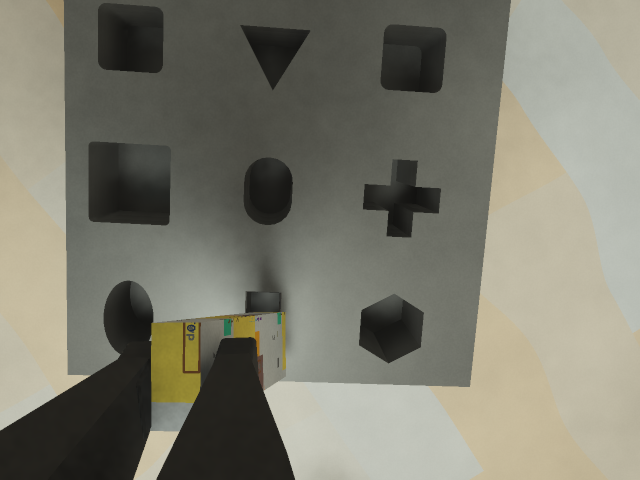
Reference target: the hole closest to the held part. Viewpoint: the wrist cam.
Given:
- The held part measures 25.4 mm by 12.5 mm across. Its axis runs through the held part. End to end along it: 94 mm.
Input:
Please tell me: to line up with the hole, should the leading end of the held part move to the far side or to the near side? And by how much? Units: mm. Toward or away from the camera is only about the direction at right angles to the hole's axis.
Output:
Near side, 4.6 mm
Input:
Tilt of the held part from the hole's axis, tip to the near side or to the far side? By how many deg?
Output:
Far side, 14°
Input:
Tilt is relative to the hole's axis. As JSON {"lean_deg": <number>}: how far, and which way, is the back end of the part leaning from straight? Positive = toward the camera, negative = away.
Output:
{"lean_deg": 14}
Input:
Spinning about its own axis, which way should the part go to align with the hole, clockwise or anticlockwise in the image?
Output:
It should go clockwise.
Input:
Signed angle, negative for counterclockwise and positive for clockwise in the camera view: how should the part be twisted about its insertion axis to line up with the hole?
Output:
5°
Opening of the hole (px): (262, 323)
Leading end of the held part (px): (270, 343)
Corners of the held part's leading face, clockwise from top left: (255, 312), (285, 311), (285, 376), (255, 376)
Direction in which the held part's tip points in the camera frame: [0.16, 0.10, 0.98]
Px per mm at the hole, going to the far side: 2.3
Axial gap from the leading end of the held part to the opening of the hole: 10.8 mm
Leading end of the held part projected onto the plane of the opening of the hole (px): (271, 335)
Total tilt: 19°
